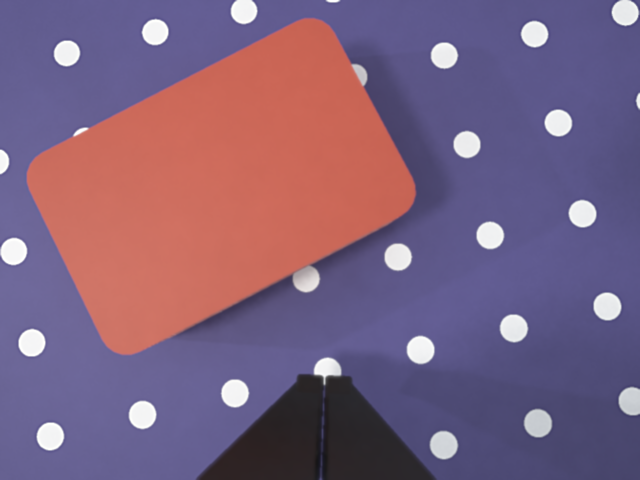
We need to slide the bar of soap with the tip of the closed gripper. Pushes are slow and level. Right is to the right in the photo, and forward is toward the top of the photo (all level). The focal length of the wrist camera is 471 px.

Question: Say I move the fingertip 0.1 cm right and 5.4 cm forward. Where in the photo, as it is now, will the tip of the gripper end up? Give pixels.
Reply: (326, 182)

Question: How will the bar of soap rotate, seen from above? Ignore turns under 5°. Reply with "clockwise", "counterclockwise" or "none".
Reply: counterclockwise
